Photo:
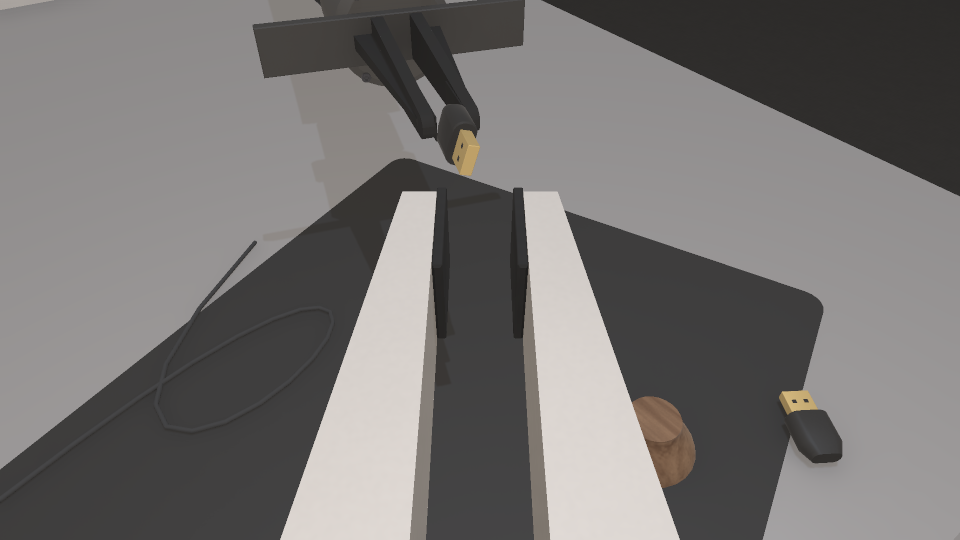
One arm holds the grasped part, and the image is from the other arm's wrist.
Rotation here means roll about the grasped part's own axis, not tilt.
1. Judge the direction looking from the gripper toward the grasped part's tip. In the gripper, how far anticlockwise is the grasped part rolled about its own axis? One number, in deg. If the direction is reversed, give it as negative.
17
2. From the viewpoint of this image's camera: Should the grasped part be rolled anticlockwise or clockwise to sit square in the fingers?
Anticlockwise
